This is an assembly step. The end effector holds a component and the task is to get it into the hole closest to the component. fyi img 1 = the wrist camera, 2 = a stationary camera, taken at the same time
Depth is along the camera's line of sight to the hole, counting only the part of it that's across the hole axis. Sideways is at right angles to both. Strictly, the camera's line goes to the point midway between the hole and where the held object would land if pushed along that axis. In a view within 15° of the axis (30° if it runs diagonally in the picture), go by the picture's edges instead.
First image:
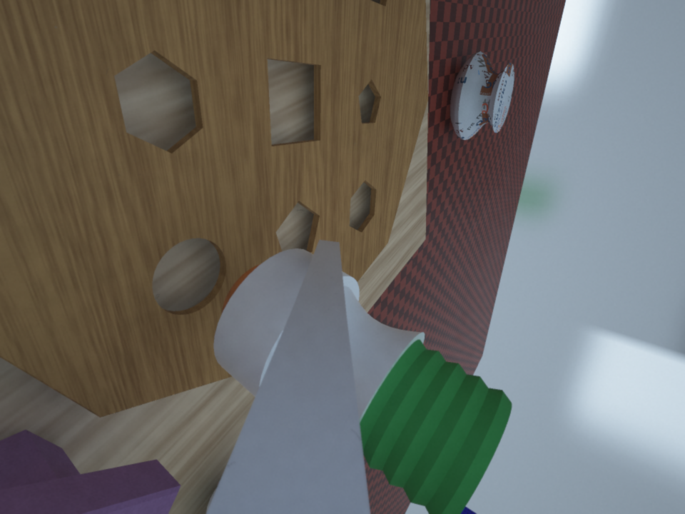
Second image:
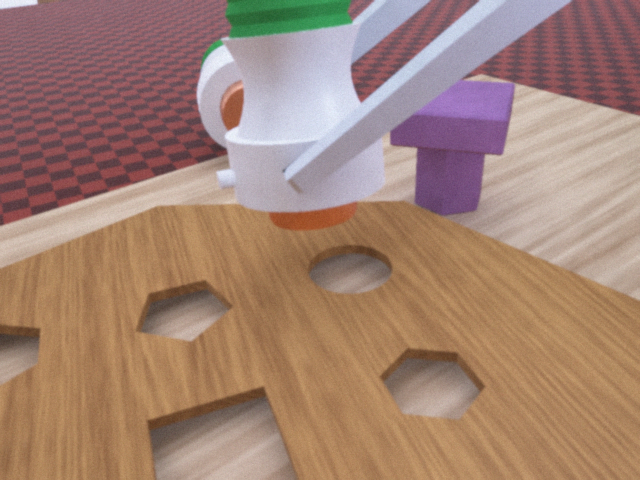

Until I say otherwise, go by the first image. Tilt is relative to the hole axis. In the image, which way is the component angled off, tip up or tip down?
Tip up
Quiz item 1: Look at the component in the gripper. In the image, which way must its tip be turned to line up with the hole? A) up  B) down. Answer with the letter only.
B
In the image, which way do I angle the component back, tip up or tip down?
Tip down
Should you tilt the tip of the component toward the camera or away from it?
away
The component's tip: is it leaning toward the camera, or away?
toward
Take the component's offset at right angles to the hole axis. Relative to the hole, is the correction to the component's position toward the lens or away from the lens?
Toward the lens
